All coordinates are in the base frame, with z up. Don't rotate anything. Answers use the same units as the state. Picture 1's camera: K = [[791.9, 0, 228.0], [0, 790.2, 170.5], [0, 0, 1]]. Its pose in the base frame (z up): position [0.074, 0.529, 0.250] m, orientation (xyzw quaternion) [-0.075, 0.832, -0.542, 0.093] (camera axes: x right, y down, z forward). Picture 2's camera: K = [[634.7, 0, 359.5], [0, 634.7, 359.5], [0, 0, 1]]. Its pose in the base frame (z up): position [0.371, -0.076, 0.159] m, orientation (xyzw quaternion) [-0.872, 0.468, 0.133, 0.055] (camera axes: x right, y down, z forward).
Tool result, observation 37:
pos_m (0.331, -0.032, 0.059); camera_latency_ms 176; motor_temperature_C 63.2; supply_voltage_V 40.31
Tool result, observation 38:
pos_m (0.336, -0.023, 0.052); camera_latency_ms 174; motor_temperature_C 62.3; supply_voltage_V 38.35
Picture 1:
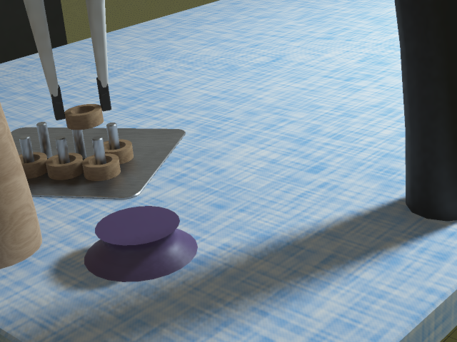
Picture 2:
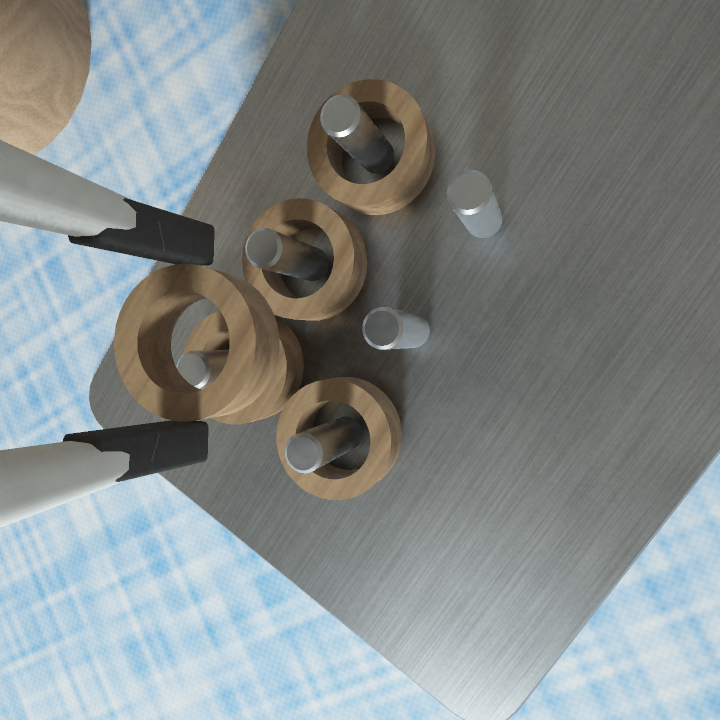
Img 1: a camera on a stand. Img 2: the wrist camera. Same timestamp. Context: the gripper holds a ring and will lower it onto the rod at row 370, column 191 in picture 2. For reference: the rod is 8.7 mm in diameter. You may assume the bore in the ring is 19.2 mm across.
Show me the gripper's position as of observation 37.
(0.331, -0.032, 0.059)
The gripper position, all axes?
(0.336, -0.023, 0.052)
